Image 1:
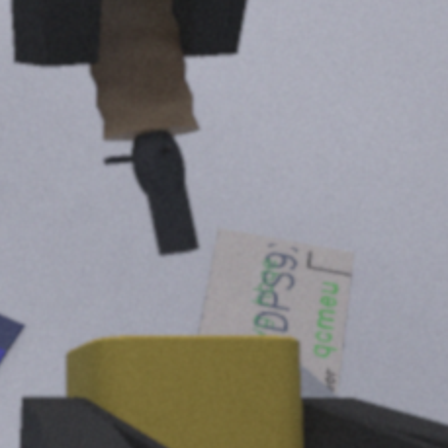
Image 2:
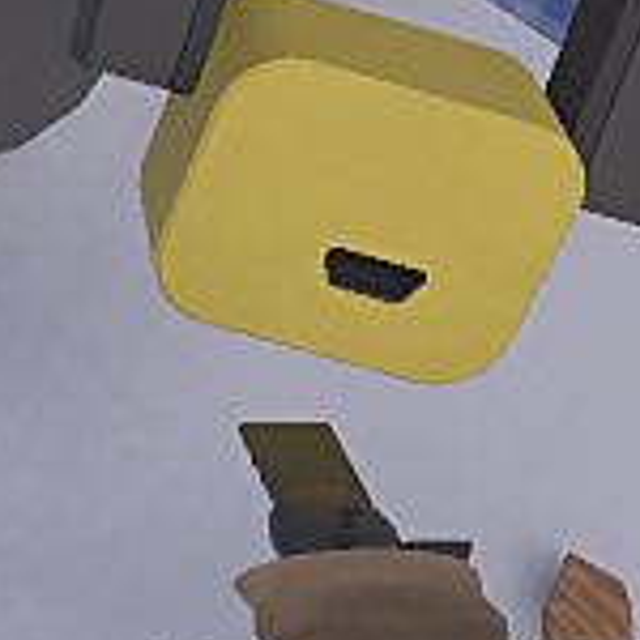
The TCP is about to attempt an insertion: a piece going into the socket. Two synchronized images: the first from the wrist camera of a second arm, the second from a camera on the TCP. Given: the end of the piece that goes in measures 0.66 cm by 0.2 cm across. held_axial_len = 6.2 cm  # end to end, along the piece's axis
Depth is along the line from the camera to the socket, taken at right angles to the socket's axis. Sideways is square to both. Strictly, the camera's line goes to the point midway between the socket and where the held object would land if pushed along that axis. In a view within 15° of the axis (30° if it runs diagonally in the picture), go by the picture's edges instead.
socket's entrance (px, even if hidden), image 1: [156, 348]
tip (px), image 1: [176, 253]
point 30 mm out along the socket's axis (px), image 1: [151, 136]
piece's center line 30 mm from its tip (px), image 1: [135, 56]
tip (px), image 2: [280, 434]
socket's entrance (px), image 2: [371, 277]
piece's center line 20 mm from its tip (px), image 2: [365, 599]
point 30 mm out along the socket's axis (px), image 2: [440, 474]
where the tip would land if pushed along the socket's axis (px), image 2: [257, 340]
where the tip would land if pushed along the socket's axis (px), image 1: [179, 355]
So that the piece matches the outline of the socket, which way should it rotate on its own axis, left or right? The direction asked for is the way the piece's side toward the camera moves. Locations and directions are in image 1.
left
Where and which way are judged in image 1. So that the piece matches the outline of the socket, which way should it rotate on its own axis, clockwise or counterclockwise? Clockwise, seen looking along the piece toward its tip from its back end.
clockwise
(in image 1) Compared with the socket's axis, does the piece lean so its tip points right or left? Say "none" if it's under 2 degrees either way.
right
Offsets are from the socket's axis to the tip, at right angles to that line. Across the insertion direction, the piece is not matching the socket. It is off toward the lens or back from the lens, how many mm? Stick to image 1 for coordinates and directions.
Back from the lens, 8.7 mm.
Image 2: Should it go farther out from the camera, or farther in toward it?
Farther in toward the camera, 2.1 mm.
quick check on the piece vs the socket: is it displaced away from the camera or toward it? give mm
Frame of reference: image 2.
away from the camera, 2.1 mm
